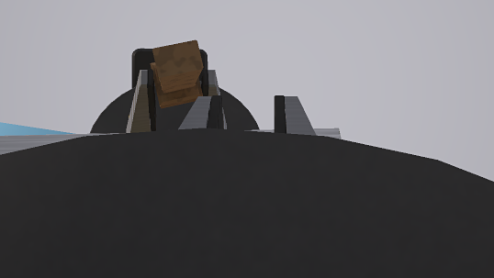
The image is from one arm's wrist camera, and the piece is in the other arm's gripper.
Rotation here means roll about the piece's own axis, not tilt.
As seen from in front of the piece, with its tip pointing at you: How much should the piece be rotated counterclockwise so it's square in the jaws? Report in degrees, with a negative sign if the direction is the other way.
-12
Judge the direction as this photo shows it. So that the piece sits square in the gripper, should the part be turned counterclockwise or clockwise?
Clockwise
